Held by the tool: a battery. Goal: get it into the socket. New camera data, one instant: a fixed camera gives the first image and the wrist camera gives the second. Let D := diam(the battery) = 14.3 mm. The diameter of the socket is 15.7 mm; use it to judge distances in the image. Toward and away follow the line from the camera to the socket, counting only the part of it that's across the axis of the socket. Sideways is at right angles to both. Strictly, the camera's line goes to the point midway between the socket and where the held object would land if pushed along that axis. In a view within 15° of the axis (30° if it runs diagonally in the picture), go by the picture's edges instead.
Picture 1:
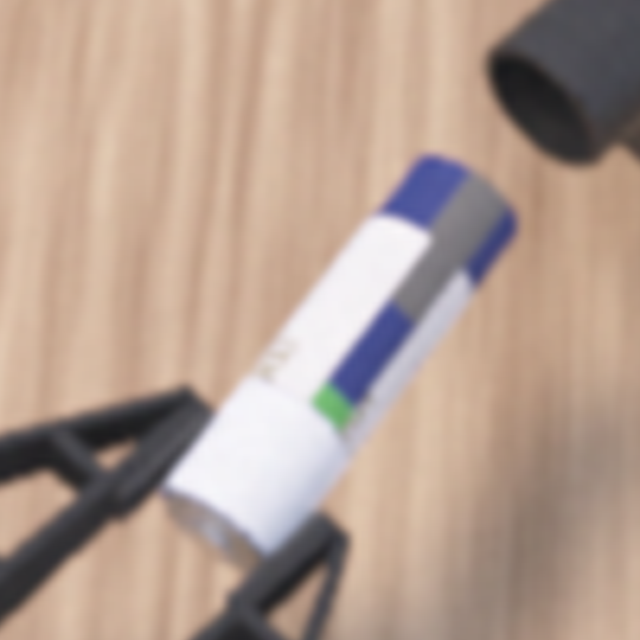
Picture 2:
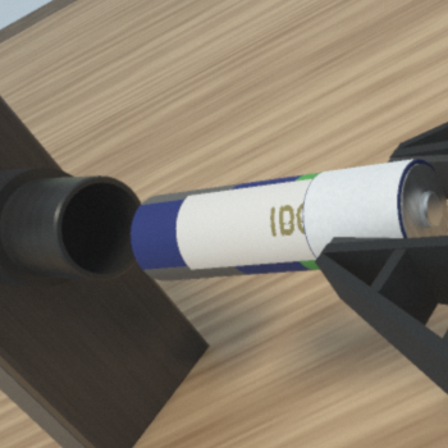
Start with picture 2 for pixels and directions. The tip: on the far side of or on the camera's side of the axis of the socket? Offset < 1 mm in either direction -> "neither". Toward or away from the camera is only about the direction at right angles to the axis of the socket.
far side
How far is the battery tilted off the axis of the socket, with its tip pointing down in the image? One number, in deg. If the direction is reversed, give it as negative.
5
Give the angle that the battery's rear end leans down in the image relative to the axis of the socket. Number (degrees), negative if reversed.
-5
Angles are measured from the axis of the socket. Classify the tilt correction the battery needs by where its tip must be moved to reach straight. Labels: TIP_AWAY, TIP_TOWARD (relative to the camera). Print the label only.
TIP_AWAY
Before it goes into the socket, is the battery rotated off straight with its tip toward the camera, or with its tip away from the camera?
It's rotated with its tip toward the camera.
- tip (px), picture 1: (468, 195)
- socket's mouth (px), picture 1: (539, 108)
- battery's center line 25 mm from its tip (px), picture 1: (343, 360)
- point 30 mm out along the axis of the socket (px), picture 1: (357, 271)
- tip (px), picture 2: (162, 238)
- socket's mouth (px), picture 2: (103, 228)
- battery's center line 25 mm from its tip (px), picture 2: (281, 225)
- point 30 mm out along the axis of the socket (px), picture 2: (215, 229)
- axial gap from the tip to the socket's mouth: 12.7 mm
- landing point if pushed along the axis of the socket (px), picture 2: (118, 237)
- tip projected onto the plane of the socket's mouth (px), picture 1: (543, 128)
